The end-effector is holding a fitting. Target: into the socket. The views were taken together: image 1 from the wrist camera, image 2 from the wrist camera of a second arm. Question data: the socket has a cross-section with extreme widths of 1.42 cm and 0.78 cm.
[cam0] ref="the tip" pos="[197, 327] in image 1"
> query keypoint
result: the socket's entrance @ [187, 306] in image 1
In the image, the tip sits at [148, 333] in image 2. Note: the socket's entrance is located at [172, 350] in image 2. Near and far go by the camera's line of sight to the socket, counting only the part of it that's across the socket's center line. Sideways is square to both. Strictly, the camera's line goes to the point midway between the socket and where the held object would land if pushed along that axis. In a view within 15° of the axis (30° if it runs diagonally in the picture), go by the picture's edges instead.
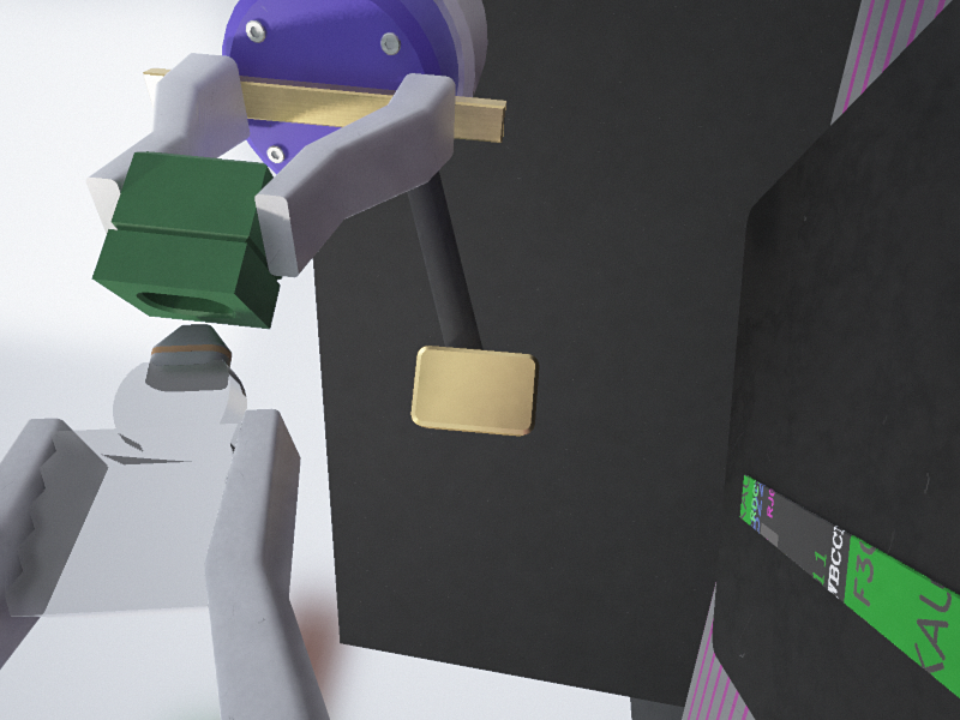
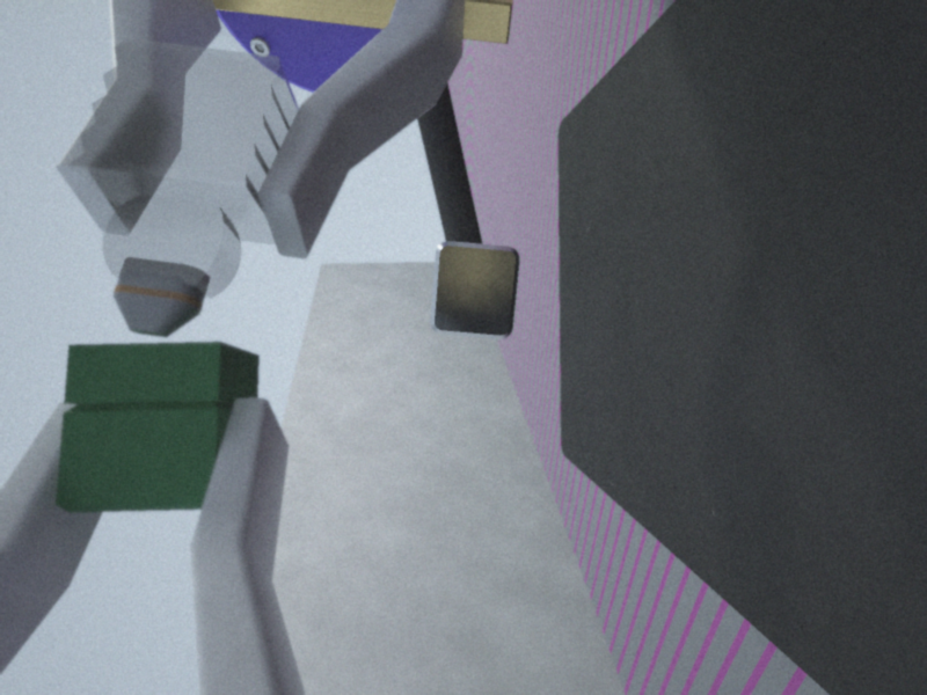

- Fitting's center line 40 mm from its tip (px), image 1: [152, 573]
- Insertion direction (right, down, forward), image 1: [0.11, -0.95, 0.29]
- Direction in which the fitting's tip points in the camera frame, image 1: [-0.05, -0.91, 0.42]
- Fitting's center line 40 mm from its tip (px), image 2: [217, 112]
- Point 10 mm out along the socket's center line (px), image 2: [175, 289]
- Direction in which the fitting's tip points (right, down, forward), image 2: [-0.13, 0.95, -0.28]
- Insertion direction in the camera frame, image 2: [0.02, 0.99, -0.14]
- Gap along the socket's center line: 1.8 mm
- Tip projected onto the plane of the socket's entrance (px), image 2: [147, 345]
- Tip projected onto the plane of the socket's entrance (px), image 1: [200, 318]
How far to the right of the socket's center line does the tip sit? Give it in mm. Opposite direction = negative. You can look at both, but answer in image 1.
2.3
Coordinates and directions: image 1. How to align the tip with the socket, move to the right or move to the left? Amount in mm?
Left, 2.3 mm
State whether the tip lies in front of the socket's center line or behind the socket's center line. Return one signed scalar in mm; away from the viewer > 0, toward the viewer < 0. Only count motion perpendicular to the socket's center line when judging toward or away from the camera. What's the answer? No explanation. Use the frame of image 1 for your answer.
5.3
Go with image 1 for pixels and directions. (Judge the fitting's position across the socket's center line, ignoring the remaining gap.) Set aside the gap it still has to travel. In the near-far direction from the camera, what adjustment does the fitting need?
Move it nearer the camera.
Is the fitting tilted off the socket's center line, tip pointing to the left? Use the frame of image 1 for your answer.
Yes
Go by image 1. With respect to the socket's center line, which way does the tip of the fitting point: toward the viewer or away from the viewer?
Away
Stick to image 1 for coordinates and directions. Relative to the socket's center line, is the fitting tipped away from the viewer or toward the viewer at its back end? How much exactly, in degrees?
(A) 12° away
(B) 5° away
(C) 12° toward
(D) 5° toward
C
